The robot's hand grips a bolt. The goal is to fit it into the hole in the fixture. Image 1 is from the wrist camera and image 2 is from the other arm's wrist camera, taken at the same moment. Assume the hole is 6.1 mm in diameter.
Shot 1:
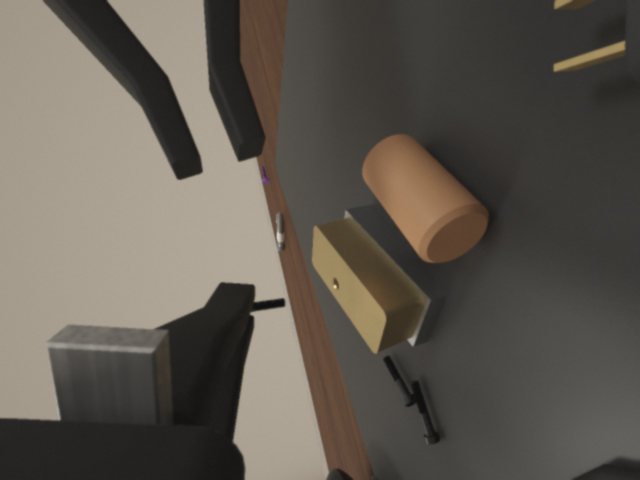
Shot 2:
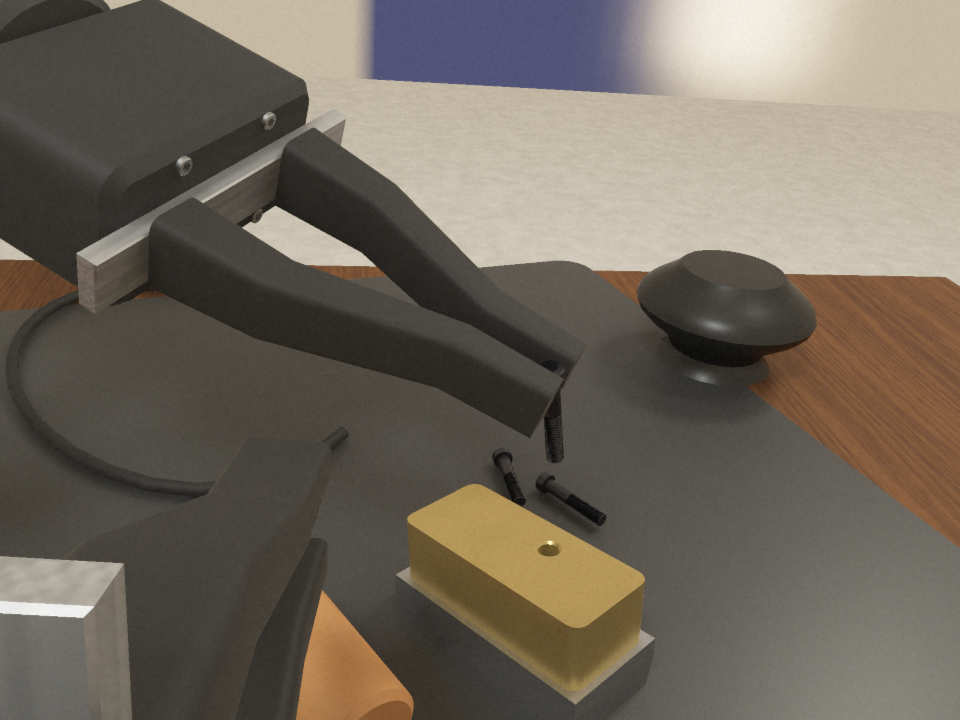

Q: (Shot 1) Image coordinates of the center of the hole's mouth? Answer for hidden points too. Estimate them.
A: [335, 283]
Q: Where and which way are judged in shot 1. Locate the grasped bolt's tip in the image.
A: [284, 302]
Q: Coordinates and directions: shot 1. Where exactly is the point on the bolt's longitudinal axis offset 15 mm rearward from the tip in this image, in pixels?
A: [255, 306]
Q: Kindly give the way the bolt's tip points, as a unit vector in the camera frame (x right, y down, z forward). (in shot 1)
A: [0.90, -0.06, 0.44]
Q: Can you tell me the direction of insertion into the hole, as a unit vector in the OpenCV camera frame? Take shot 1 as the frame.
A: [0.89, -0.26, 0.37]
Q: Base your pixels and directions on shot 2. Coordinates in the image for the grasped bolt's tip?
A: [555, 457]
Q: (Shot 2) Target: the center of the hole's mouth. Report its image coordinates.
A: [548, 548]
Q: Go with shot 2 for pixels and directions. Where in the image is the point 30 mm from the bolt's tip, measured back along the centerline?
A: [549, 368]
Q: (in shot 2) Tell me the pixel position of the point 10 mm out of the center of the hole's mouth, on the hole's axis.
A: [549, 519]
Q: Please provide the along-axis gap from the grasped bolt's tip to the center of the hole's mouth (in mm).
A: 30 mm
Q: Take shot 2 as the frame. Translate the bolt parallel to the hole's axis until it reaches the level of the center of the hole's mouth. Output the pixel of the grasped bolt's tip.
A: [551, 547]
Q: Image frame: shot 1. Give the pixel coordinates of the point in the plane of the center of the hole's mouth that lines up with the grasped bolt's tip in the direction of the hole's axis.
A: [335, 285]
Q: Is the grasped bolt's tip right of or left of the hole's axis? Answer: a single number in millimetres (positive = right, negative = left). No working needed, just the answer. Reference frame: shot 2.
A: 1
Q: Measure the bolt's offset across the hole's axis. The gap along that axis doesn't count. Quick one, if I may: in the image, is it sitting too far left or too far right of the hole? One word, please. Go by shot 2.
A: right
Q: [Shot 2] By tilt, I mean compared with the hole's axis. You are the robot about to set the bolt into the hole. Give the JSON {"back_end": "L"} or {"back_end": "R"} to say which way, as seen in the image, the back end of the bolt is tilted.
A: {"back_end": "L"}
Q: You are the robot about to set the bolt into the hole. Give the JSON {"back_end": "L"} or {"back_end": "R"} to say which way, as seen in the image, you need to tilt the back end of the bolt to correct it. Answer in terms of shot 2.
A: {"back_end": "R"}
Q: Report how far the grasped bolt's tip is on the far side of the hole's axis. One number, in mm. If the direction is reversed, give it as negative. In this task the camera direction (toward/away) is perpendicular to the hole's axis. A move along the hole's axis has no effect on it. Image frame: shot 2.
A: 1
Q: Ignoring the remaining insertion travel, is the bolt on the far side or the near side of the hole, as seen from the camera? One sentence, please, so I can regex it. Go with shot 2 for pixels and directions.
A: It is on the far side.
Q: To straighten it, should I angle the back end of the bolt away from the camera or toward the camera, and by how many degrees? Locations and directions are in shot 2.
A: Away from the camera, 11 degrees
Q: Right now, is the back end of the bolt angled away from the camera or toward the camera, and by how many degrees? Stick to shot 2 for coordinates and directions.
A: Toward the camera, 11 degrees
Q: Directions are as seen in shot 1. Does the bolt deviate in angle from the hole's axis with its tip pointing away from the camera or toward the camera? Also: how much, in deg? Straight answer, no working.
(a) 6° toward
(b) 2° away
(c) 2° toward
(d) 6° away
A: d
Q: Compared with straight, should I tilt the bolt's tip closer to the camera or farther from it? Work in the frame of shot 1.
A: Closer to the camera.
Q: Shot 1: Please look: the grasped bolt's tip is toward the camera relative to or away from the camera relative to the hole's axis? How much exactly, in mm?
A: Away, 1 mm
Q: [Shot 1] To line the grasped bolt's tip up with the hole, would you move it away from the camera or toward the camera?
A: Toward
